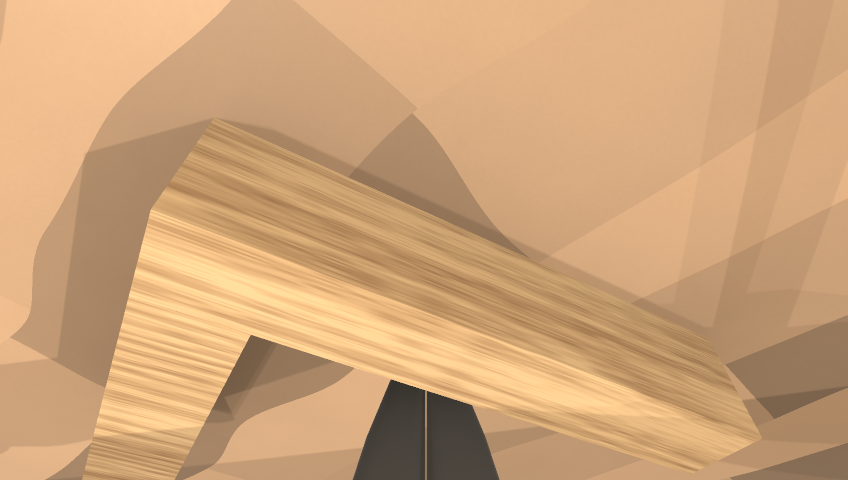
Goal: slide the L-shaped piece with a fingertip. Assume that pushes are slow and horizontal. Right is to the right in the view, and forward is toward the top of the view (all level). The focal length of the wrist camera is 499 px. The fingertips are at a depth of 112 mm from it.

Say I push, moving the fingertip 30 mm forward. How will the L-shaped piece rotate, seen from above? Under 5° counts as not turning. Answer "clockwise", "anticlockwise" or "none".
anticlockwise

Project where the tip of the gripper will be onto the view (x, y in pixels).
(426, 287)

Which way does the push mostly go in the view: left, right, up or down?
up

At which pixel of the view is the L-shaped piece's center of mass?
(361, 340)

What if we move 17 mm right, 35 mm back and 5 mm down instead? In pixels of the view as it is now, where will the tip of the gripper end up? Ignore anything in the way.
(485, 438)

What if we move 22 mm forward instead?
(426, 314)

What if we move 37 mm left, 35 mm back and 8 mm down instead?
(292, 427)

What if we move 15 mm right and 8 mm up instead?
(497, 412)

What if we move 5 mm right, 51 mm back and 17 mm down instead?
(440, 427)
